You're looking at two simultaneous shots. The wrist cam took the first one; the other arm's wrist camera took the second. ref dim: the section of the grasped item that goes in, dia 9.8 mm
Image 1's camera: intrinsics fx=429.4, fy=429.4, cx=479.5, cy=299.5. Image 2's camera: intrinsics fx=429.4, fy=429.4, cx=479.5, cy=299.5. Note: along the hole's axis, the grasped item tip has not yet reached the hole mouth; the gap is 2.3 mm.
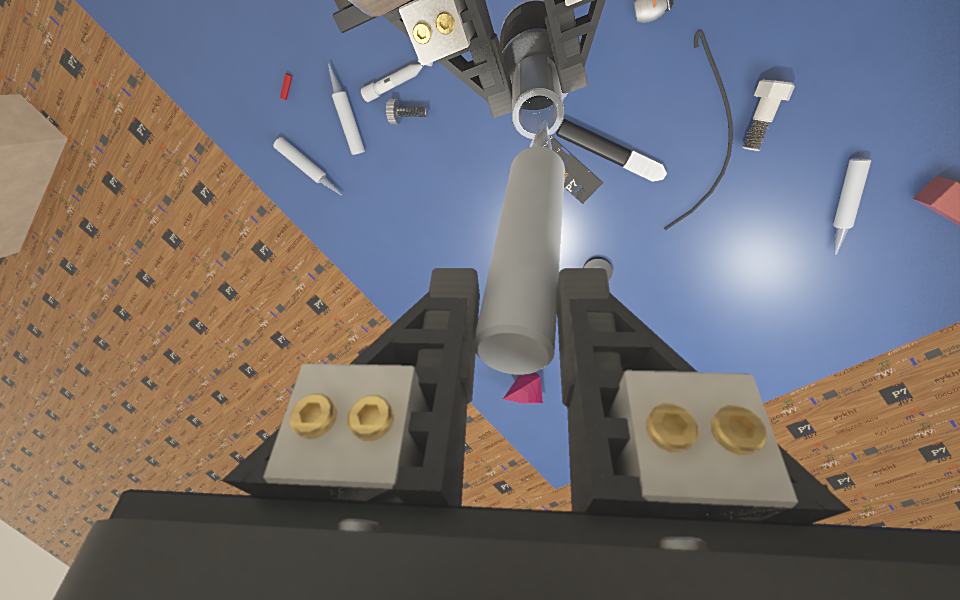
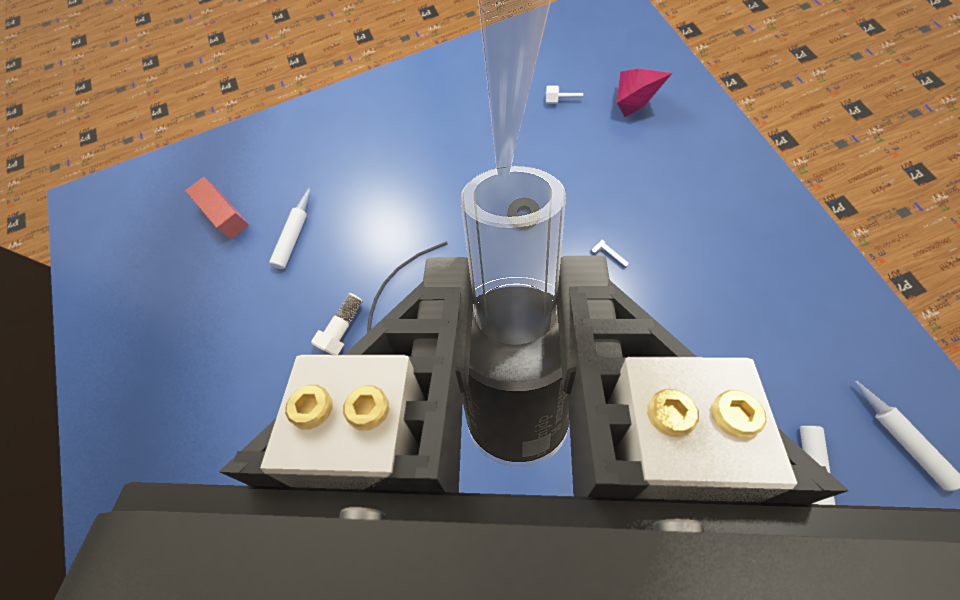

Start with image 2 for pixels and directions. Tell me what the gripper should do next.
Tilt the grasped item's tail end 5° to the left, pivoting on its tip. Shift the grasped item 1 mm to the right and 2 mm toward the viewer. Then push it straight in.
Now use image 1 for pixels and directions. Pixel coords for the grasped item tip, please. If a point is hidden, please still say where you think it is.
(544, 122)
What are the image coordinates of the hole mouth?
(537, 115)
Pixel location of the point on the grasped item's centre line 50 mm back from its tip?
(531, 217)
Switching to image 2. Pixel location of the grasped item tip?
(503, 173)
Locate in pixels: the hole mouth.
(512, 192)
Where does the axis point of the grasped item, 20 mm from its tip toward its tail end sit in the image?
(512, 32)
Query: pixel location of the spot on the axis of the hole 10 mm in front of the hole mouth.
(511, 132)
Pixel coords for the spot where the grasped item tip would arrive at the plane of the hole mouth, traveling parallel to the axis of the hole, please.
(503, 186)
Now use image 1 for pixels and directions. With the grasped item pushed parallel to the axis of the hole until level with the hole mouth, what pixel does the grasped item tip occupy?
(543, 119)
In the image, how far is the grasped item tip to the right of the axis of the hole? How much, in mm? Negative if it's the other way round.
2
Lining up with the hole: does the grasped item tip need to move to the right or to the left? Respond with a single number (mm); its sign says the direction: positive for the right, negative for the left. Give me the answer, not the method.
-2
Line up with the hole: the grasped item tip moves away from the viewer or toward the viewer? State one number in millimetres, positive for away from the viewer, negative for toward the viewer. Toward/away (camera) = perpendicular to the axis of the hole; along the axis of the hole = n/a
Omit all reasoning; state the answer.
-2
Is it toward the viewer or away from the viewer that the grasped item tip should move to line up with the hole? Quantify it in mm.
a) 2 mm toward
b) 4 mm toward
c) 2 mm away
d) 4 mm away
a
